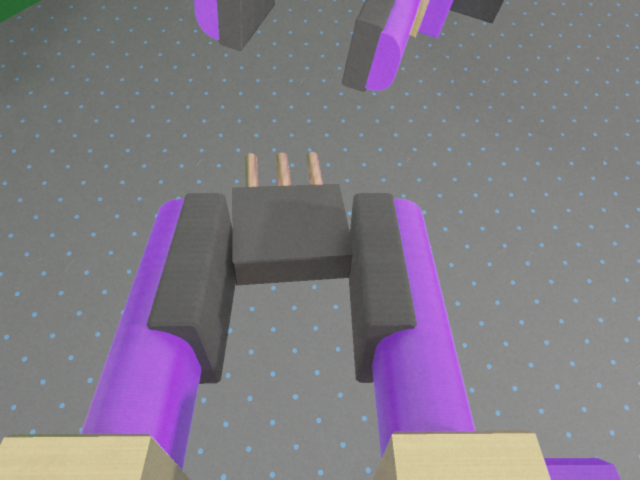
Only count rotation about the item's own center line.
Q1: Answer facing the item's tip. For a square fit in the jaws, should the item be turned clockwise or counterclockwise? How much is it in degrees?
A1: clockwise, 4°
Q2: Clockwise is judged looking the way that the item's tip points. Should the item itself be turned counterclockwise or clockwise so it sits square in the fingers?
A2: counterclockwise
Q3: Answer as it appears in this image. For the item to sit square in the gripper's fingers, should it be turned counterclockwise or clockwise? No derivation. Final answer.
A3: counterclockwise
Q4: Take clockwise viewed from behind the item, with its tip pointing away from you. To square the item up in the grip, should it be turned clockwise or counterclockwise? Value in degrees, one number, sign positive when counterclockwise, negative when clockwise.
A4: 4
